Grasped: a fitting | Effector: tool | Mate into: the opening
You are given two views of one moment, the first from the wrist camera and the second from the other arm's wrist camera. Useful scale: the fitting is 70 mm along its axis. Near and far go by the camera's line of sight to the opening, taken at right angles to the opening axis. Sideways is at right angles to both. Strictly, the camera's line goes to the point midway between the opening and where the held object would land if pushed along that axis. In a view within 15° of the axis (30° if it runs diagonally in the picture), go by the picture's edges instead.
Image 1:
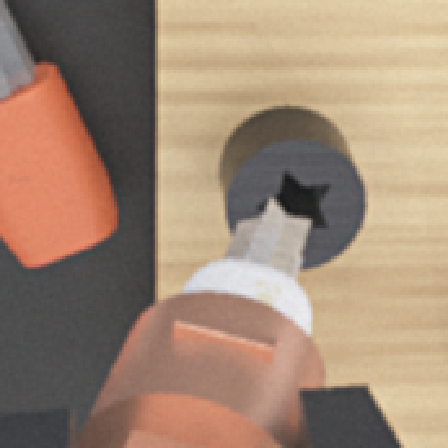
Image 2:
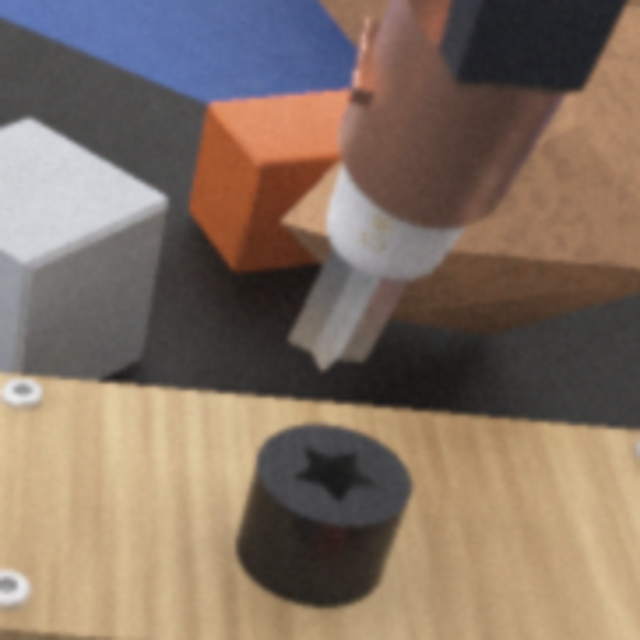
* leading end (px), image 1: (276, 231)
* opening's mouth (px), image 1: (296, 206)
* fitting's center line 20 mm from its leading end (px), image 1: (242, 324)
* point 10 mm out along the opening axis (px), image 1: (305, 238)
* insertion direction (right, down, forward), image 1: [-0.10, -0.36, 0.93]
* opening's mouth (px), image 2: (334, 472)
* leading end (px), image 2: (327, 342)
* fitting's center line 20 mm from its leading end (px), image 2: (395, 209)
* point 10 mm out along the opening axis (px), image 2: (354, 406)
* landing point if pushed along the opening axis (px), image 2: (284, 495)
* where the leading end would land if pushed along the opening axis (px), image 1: (259, 161)

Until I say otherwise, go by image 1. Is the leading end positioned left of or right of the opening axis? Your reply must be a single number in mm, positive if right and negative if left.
-3

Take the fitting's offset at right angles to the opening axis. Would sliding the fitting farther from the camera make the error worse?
No

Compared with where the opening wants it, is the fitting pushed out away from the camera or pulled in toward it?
Pulled in

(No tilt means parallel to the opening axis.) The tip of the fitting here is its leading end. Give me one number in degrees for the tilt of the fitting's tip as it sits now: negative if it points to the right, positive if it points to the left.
-16°

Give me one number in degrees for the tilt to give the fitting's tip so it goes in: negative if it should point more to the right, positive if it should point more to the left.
+16°

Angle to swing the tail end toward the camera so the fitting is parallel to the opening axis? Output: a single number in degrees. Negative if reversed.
0

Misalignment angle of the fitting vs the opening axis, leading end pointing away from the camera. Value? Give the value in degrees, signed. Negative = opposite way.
0

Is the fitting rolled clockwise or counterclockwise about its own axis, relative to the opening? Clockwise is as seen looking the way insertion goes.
clockwise

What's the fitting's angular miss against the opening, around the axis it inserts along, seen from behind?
9 degrees clockwise

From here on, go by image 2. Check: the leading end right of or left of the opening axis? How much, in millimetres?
5 mm left

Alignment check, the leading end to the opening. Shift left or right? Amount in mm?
5 mm right

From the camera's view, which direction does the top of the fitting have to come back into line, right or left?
Left
